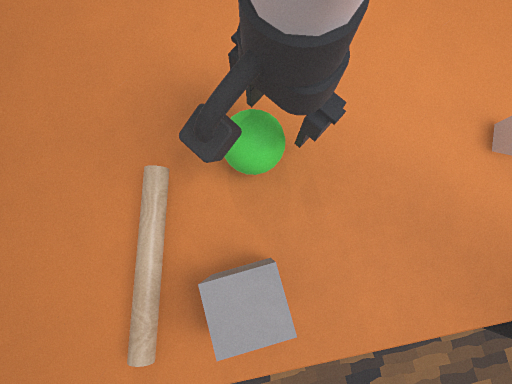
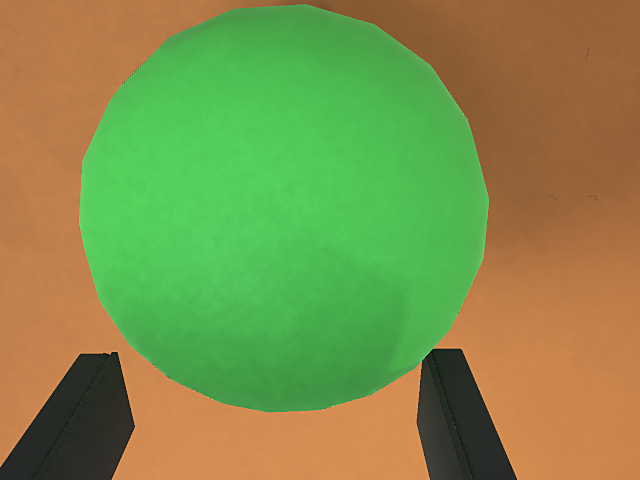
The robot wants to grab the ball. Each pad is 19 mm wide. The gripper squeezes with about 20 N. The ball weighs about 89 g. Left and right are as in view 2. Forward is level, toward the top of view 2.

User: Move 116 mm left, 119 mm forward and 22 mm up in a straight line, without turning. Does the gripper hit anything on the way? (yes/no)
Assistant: yes
